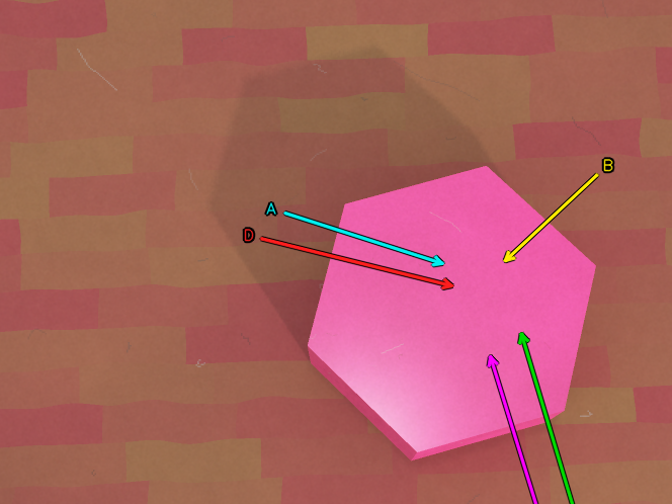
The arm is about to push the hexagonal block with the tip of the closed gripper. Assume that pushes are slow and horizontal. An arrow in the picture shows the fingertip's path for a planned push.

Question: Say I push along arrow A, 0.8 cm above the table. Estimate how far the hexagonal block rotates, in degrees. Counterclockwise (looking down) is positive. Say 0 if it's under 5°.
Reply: -28
